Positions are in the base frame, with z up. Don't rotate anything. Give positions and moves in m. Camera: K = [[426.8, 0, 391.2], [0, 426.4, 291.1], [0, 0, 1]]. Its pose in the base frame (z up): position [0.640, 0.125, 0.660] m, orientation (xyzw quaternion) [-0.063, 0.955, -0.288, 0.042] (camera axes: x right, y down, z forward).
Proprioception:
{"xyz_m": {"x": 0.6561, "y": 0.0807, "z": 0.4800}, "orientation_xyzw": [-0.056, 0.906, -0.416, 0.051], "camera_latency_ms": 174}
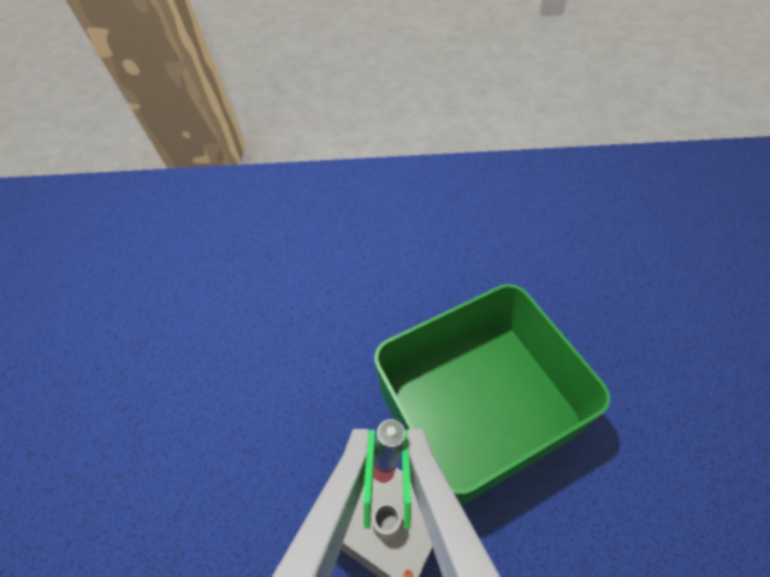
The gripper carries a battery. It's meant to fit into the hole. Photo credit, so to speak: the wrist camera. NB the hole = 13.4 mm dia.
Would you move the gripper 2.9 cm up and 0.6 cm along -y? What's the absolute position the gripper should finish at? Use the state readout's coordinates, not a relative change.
{"x": 0.6561, "y": 0.0747, "z": 0.5090}
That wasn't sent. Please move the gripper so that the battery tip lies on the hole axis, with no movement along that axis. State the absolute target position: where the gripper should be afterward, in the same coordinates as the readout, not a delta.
{"x": 0.6533, "y": 0.0830, "z": 0.4801}
